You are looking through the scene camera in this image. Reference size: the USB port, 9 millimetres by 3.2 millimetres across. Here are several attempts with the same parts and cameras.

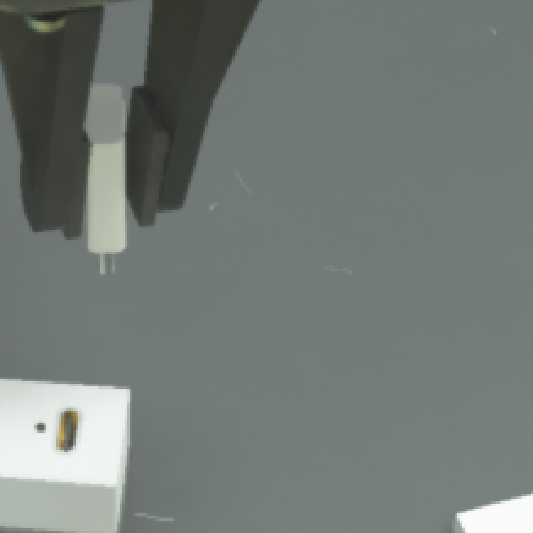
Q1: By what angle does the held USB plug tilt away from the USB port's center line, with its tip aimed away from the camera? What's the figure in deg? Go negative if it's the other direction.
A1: 5
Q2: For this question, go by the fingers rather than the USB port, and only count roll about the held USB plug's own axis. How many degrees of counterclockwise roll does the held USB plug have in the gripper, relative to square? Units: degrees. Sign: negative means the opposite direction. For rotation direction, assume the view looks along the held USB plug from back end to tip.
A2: -18
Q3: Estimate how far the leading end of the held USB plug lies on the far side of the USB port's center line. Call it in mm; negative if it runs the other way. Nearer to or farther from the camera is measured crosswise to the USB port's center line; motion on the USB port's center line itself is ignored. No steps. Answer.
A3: 10
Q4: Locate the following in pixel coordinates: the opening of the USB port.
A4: [67, 430]
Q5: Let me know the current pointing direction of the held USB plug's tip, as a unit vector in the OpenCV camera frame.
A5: [0.02, 0.52, 0.85]

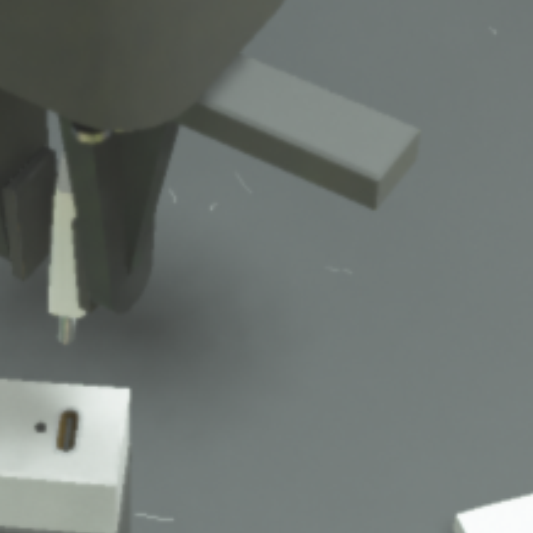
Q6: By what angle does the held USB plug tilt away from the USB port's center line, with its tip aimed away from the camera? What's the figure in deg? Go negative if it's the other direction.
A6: -4
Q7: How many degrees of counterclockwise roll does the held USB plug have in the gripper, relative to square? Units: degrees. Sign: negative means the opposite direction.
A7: 28
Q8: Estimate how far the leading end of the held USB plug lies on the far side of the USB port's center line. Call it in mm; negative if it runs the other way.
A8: 2
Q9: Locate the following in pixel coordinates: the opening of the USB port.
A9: [67, 430]
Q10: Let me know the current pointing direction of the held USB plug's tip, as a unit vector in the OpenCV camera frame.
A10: [-0.06, 0.64, 0.76]

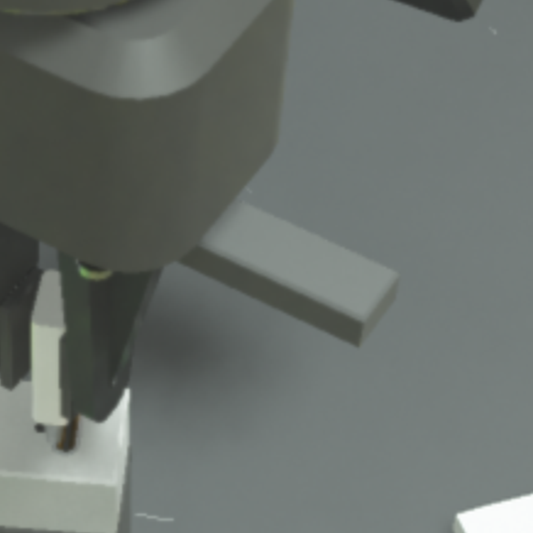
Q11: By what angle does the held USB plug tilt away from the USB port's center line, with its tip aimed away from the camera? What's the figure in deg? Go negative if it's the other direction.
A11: 2
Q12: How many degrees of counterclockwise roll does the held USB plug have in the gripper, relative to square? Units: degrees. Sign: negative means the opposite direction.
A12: 23
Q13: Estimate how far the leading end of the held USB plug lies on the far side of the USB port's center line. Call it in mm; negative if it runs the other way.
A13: 1
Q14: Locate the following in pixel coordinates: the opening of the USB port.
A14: [67, 430]
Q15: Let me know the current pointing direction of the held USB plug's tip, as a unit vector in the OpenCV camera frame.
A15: [-0.01, 0.57, 0.82]
